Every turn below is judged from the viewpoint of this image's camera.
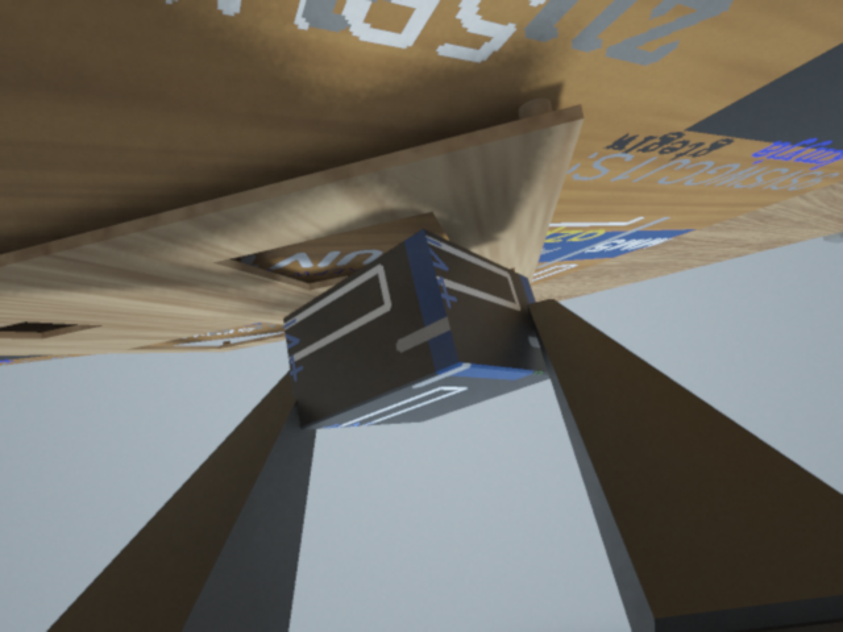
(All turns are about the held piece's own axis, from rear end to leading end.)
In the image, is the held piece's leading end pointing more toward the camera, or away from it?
away
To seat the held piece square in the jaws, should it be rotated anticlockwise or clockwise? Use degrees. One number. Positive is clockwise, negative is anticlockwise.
25
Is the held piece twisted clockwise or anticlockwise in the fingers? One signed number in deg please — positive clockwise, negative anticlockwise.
-25
